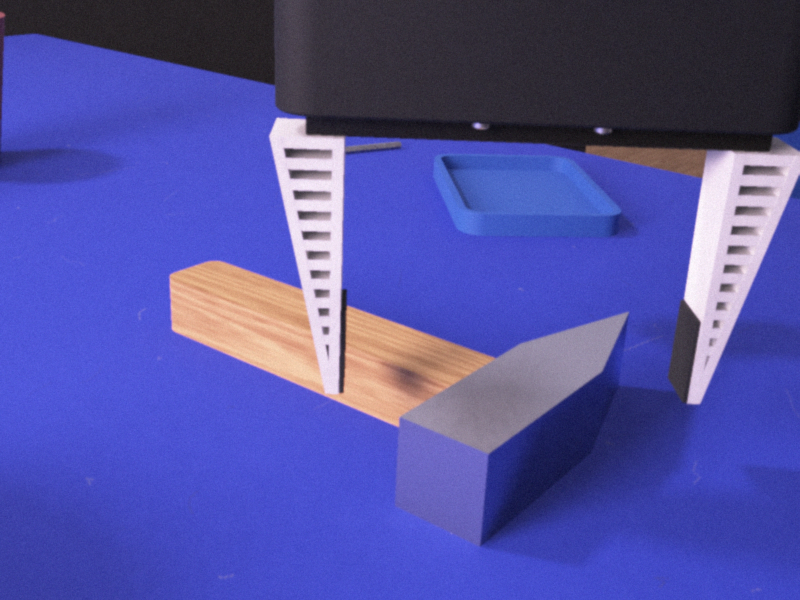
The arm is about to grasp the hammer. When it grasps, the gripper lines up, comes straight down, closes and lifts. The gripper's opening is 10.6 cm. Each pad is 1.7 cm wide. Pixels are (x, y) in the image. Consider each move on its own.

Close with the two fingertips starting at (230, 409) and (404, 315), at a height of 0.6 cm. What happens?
It swings in the fingers, since they grip too far from its center of mass.

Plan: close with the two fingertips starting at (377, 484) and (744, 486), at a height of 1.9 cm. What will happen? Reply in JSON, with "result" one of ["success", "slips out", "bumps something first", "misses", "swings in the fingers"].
{"result": "slips out"}
